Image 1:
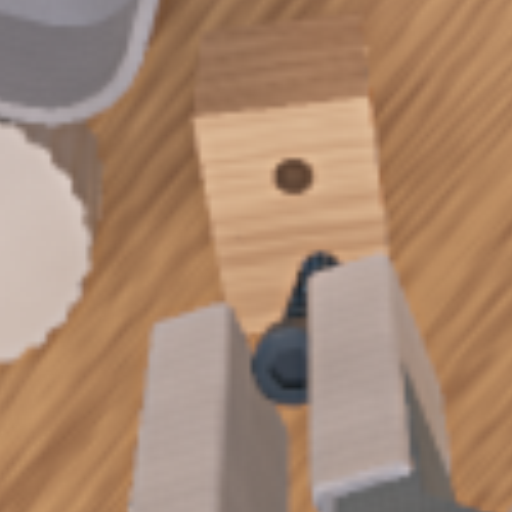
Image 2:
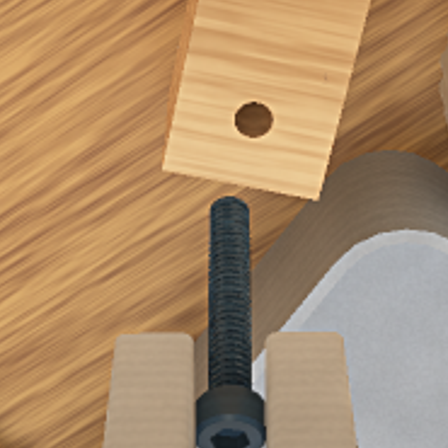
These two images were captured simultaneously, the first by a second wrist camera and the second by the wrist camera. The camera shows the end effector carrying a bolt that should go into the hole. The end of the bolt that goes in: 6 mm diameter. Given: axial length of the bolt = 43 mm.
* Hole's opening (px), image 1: x=293, y=176
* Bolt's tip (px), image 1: x=320, y=271
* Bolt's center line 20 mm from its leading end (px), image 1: x=308, y=312
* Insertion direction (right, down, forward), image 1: [-0.05, -0.46, 0.89]
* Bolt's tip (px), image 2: x=229, y=209
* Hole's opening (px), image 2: x=253, y=120
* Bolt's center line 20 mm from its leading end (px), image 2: x=229, y=309
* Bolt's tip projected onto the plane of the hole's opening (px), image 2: x=228, y=124
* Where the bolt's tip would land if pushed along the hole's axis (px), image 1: x=317, y=164

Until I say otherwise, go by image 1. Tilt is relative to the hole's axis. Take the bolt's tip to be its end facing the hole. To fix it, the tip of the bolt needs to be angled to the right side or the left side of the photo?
It needs to be angled to the left side.

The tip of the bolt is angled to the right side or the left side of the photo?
It is angled to the right side.

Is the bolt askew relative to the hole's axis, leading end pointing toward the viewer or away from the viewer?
Away

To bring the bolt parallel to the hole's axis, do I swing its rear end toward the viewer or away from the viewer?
Away

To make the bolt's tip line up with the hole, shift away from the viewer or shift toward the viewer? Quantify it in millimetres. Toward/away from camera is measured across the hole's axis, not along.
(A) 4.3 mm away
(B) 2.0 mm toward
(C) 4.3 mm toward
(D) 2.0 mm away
D

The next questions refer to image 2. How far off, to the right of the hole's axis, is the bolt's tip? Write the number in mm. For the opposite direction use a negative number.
-4.1

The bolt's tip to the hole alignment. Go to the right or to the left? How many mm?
4.1 mm right
